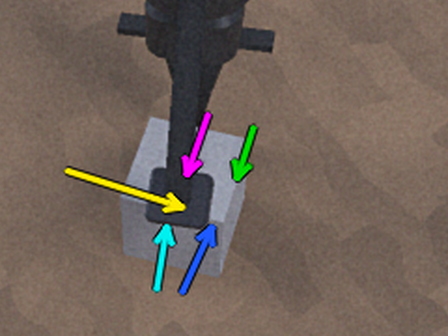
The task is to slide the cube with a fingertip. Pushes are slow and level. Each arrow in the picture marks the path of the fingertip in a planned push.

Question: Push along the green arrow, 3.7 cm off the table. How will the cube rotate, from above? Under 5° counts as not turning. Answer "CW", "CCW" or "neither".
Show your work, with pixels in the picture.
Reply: The push goes from [253, 127] to [237, 178].
In the picture, it goes mostly down.
The center of mass is at [185, 198]. Projected to the push's height, it's at [185, 191].
The push's line passes right of the center of mass.
Pushing down, right of the center of mass, turns it clockwise.
Answer: CW
